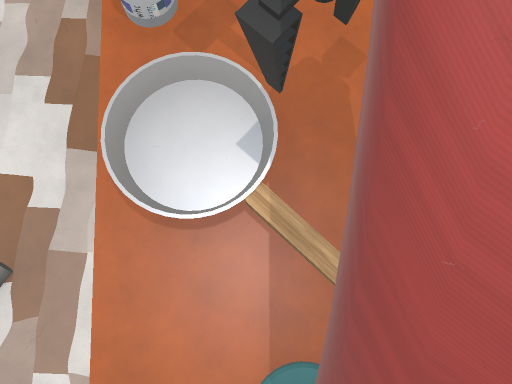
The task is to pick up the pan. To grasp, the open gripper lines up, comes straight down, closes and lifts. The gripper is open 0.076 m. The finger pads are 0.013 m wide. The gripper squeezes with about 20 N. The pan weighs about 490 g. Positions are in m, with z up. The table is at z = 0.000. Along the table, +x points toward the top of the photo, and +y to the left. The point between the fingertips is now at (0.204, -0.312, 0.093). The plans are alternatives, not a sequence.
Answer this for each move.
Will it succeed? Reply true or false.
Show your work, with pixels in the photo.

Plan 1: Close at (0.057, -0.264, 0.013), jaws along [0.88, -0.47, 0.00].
Open fingertips: (227, 291) and (268, 214)
Their height above the table: 0.013 m
Way in: a finger hits the pan at (277, 210).
Answer: false

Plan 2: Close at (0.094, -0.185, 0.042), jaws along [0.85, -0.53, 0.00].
Open fingertips: (126, 242) and (178, 166)
Their height above the table: 0.042 m
Way in: clear.
Between the pads: nothing. They close 0.008 m short of it.
Answer: false
